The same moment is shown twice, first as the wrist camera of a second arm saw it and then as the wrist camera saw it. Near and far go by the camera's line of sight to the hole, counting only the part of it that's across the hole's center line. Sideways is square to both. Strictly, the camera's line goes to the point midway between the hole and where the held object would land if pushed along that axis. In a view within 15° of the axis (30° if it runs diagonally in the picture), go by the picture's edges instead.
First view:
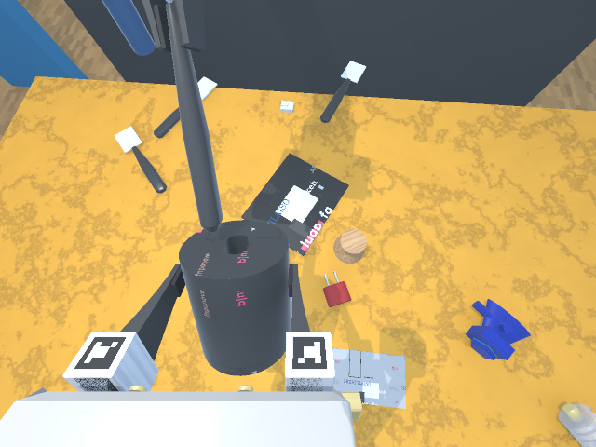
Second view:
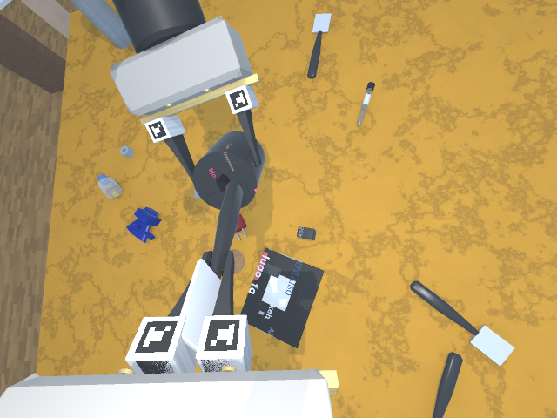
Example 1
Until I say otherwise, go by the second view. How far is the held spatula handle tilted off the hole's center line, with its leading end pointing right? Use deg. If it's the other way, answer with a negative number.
-5.9

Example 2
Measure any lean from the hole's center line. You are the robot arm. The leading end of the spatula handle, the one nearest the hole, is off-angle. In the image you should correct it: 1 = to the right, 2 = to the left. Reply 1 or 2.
1

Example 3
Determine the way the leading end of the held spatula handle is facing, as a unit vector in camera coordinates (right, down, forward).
[-0.02, -0.58, 0.82]

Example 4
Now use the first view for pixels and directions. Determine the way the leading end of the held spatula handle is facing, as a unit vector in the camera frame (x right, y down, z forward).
[0.05, 0.92, 0.38]

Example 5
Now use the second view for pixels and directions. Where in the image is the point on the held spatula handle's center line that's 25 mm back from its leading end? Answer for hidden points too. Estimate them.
x=232, y=202

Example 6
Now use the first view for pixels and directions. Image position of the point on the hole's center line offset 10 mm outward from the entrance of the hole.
x=234, y=228

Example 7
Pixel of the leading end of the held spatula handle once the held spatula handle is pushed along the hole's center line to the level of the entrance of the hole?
x=215, y=241

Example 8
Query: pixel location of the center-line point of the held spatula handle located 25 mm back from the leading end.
x=205, y=182

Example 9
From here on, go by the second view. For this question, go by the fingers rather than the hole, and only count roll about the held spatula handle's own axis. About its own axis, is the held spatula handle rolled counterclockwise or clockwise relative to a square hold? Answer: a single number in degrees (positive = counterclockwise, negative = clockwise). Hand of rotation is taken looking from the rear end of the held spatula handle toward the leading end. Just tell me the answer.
22.2

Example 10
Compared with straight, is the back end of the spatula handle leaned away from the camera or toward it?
Away from the camera

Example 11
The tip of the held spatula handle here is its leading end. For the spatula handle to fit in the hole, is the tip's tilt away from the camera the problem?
No

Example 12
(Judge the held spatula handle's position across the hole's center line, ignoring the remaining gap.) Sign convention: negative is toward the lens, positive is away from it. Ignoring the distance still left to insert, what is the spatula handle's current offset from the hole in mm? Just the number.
-7

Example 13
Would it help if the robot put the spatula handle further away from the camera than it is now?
Yes

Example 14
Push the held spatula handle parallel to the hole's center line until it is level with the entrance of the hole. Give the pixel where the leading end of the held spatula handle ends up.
x=237, y=182

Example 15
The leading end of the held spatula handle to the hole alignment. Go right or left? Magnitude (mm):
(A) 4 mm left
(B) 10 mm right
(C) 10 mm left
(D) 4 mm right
C

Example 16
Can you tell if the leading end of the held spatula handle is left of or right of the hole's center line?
Right

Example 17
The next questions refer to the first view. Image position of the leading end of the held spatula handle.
x=213, y=228

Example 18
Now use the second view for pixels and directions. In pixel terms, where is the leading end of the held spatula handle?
x=236, y=186

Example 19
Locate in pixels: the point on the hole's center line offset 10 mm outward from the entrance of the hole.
x=221, y=188

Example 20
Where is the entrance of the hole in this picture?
x=224, y=183

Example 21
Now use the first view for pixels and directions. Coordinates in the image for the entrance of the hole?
x=237, y=244

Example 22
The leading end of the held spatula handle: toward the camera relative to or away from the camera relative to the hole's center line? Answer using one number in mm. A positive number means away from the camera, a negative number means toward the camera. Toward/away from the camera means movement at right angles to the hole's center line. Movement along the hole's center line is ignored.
6

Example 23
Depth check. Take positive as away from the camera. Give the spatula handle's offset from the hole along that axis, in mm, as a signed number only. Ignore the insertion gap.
+6

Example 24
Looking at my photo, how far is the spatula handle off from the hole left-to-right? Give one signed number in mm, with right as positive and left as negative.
-11 mm

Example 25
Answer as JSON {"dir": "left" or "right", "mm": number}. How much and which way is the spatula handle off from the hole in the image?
{"dir": "left", "mm": 11}
